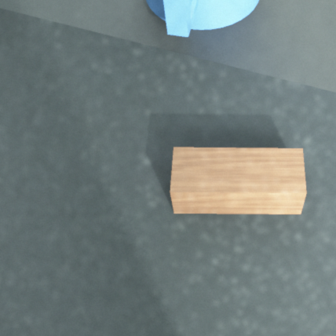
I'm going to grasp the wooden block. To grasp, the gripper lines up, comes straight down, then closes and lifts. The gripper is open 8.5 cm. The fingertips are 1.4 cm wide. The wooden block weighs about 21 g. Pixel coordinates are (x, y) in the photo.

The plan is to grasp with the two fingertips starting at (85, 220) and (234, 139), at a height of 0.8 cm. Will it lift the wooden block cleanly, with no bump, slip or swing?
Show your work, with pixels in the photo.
Way in: clear.
The fingers overlap it by 1.3 cm from their tips.
They meet a corner or a slope.
That's too steep for friction to hold.
Answer: No.
